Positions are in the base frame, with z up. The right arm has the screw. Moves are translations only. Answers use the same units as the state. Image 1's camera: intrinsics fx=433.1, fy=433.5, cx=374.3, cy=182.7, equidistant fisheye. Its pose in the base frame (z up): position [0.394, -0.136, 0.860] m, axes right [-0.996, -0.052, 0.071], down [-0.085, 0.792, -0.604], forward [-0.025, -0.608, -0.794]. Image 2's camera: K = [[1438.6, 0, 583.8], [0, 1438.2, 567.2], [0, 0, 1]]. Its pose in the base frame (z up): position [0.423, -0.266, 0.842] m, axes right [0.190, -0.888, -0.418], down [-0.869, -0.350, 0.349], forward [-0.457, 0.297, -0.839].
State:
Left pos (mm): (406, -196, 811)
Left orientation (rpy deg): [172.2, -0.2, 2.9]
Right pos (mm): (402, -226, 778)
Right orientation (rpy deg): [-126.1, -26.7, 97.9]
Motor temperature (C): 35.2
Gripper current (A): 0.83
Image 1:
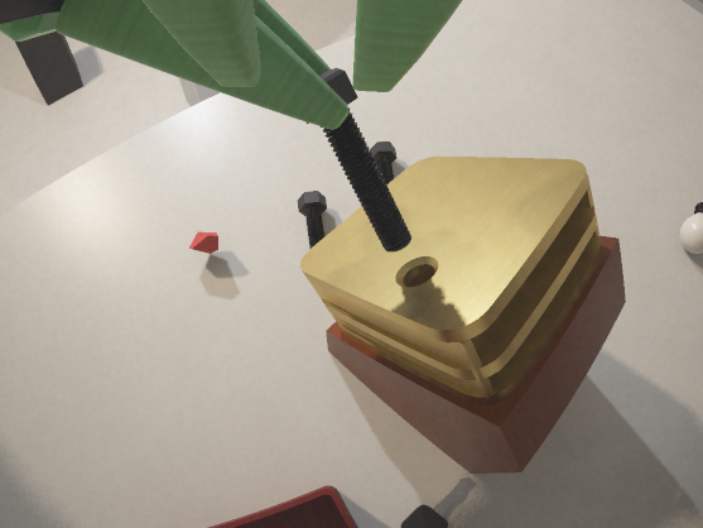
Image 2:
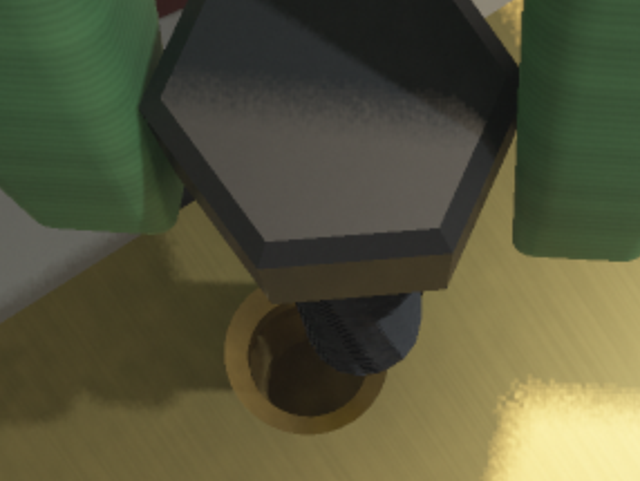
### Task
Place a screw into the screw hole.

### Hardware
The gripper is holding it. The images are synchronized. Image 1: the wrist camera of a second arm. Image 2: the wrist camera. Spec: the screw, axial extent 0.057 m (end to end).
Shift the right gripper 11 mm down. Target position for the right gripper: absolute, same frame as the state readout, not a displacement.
(402, -226, 767)

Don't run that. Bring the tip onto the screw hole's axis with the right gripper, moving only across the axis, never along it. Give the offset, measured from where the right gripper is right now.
(-2, 4, 3)
